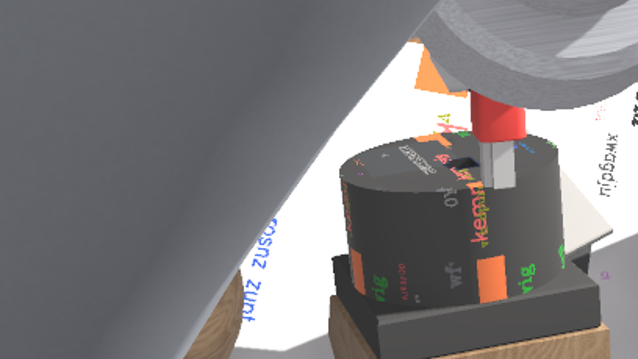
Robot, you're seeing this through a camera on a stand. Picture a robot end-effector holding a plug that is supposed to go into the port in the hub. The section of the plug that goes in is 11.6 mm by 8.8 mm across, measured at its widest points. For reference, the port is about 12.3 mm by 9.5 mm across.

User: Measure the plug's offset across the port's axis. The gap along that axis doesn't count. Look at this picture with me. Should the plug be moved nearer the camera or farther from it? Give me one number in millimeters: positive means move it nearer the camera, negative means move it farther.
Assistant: -38.8 mm
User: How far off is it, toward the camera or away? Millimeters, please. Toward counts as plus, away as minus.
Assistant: +38.8 mm
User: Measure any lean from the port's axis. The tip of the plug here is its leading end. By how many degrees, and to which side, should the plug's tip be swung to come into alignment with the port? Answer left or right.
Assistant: 1.9 degrees, right
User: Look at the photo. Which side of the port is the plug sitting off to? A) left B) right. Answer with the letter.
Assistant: B
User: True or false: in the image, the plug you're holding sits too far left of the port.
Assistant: False
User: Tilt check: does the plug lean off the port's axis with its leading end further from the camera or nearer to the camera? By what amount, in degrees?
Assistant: nearer, 1.8 deg
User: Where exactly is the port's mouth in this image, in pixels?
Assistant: x=464, y=163
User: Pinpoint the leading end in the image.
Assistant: x=500, y=184
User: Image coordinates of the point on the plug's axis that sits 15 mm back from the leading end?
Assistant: x=498, y=136
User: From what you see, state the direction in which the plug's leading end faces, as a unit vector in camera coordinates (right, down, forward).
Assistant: [0.08, 0.94, 0.34]
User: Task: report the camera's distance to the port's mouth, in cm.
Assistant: 51.7 cm
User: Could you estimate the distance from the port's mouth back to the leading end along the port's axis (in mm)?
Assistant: 3.1 mm
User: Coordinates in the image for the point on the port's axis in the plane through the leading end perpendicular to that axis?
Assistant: x=463, y=154
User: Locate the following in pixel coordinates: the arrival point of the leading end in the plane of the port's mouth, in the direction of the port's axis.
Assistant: x=501, y=193
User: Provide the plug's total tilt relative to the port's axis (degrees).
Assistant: 2.6 deg
